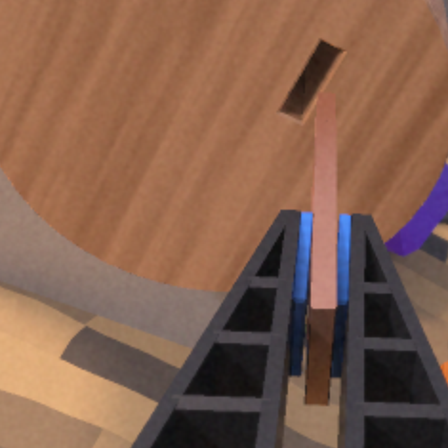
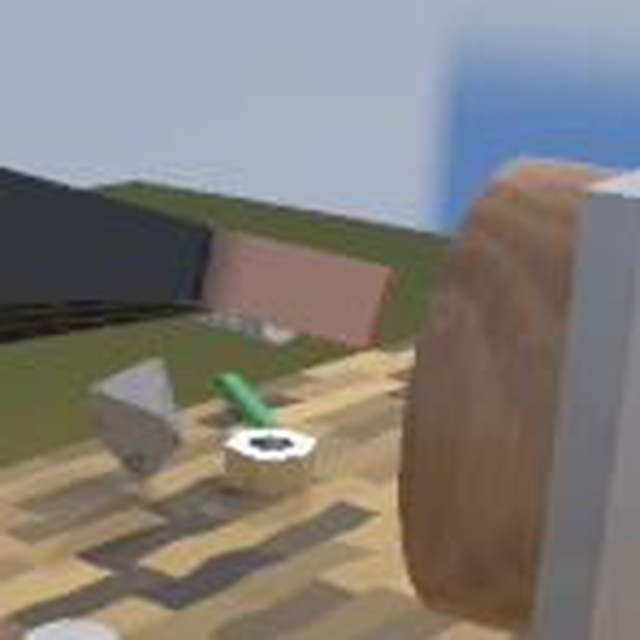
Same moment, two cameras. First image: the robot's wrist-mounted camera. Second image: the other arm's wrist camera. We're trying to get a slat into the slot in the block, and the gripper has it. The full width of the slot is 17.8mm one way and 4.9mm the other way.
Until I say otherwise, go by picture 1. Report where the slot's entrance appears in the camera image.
(311, 82)
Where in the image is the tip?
(324, 132)
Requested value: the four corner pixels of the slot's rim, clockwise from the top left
(320, 41), (343, 52), (301, 122), (279, 112)
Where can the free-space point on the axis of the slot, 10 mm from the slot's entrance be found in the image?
(309, 109)
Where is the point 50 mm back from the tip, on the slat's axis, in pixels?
(320, 304)
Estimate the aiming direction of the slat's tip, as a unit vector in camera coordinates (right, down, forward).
[-0.11, -0.46, 0.88]
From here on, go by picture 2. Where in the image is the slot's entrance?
(479, 332)
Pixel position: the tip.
(381, 309)
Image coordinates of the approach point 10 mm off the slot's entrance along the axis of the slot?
(429, 323)
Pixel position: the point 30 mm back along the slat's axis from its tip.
(245, 276)
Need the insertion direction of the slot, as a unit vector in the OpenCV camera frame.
[0.91, 0.23, -0.35]
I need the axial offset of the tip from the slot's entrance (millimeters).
18.8 mm
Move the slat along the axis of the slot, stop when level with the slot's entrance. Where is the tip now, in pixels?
(475, 326)
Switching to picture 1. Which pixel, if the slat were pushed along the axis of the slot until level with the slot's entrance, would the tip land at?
(327, 81)
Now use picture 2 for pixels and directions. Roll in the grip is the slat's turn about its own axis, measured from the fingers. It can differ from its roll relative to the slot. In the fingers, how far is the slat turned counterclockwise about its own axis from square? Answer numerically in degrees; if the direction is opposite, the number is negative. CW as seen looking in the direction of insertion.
+0.1
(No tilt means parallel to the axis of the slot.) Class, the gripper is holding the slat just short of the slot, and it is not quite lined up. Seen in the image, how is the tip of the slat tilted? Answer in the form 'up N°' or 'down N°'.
down 3.9°
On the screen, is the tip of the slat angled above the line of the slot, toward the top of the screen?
No
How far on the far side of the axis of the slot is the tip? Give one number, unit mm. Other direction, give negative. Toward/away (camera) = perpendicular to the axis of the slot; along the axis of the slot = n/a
-2.9
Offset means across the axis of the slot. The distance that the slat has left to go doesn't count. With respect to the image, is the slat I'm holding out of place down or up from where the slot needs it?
up
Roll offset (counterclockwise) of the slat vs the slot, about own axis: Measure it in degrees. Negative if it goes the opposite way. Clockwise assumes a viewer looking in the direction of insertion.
+23.9
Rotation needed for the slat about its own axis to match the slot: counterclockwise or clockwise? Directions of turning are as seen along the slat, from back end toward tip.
clockwise
